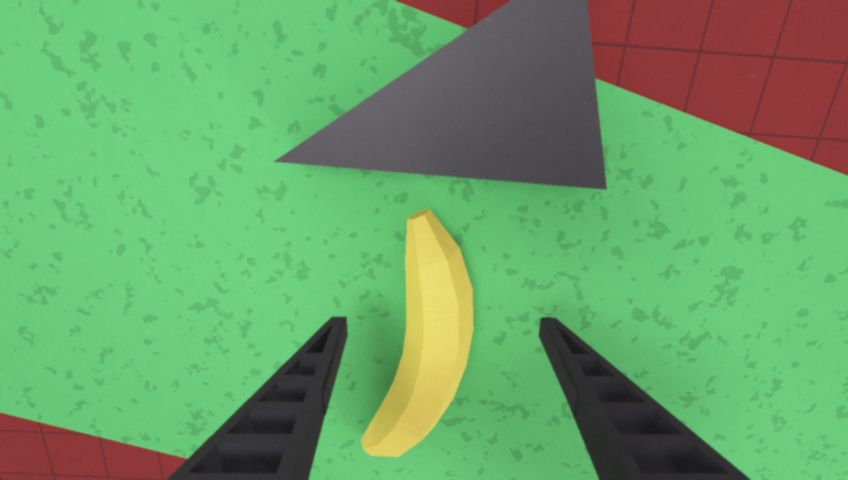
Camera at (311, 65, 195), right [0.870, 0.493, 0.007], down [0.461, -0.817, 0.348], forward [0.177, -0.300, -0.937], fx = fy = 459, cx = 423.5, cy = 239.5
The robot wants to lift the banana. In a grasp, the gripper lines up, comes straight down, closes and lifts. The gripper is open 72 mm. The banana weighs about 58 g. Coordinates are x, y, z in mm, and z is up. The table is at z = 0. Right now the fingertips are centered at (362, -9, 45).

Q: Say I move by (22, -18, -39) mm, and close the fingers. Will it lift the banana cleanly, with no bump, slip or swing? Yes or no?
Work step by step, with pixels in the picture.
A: Open fingertips: (384, 331) and (535, 332)
Their height above the table: 7 mm
Way in: clear.
The fingers overlap it by 20 mm from their tips.
Width at the pads: 32 mm
Once gripped, the pads press on it about 5° from head-on.
Weight: about 58 g
Center of mass: (424, 356), 11 mm horizontally from the middle of where it's gripped
The pads can hold that.
Answer: Yes
